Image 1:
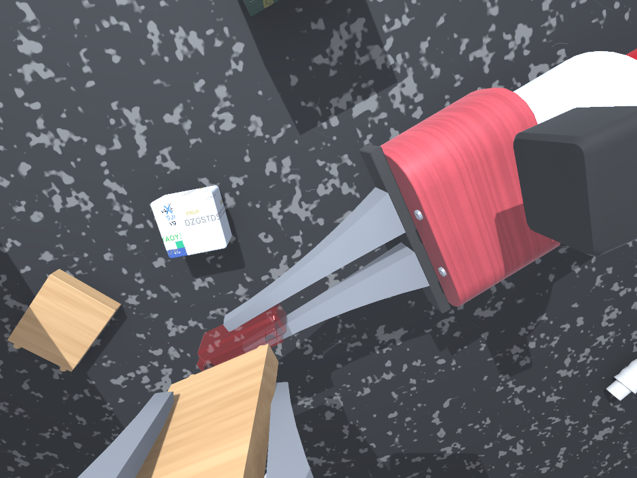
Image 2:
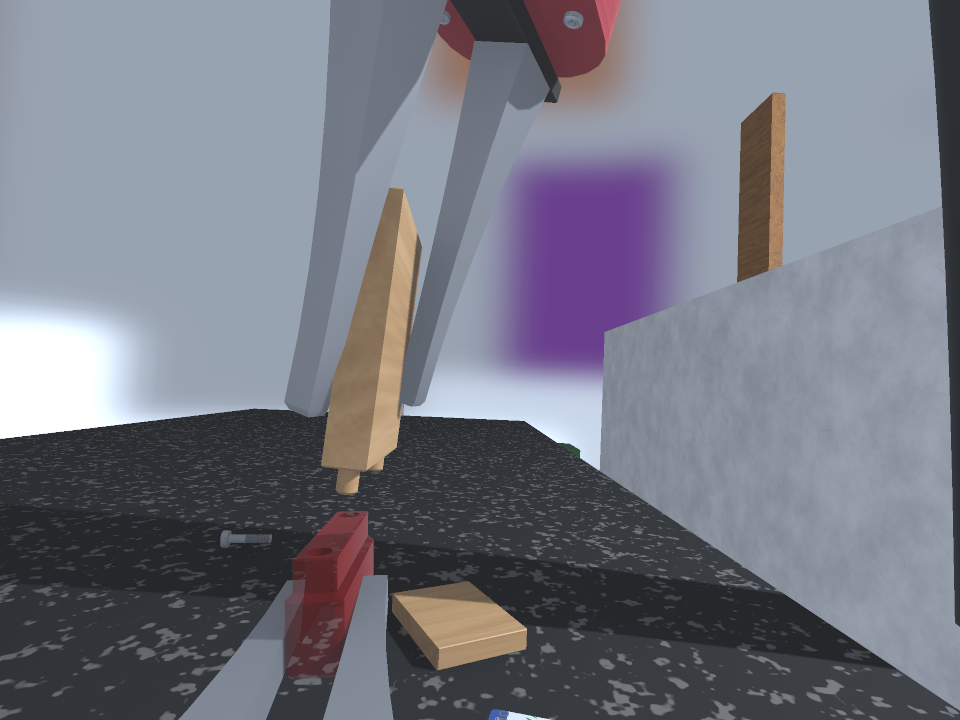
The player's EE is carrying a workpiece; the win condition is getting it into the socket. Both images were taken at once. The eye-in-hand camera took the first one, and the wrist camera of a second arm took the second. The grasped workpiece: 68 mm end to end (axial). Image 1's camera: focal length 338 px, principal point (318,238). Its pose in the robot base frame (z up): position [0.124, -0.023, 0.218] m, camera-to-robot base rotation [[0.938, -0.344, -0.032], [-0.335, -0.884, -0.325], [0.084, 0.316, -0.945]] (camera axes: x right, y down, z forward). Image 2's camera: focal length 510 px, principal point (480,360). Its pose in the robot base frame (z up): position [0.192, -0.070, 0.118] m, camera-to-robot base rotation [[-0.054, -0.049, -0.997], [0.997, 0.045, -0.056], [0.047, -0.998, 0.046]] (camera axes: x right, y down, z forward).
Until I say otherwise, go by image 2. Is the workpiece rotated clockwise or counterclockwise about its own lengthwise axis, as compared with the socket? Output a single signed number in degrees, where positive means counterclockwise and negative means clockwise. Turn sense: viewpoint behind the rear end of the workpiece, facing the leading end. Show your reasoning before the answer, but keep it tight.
Across its leading end, its midline runs from (353,479) to (371,481)
Matched to the socket, that would run from (352,479) to (371,481)
So it's rolled about 2° clockwise
So: -2
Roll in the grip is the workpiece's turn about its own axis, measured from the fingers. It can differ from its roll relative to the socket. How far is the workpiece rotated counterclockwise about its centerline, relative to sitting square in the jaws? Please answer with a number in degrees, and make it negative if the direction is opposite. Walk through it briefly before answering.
Across its leading end, its midline runs from (353,479) to (371,481)
Square in the fingers, that would run from (354,478) to (369,481)
So it's rolled about 23° counterclockwise
So: 23
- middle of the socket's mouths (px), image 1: (240,353)
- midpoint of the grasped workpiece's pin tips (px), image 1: (228,363)
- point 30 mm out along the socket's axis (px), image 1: (231,406)
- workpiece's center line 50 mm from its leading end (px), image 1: (190,468)
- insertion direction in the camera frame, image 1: [-0.10, -0.38, 0.92]
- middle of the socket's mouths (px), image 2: (336,530)
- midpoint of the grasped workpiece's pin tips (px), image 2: (362,480)
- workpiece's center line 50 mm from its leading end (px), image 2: (388,285)
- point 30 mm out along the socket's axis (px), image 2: (335,409)
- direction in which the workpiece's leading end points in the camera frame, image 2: [-0.12, 0.99, -0.07]
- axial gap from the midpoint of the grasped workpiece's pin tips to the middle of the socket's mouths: 12.2 mm
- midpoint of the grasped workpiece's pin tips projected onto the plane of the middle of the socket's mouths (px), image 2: (362,529)
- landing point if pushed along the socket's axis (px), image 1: (232,345)
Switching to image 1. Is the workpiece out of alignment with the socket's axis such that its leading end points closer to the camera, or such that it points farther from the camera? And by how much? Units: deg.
farther, 6°
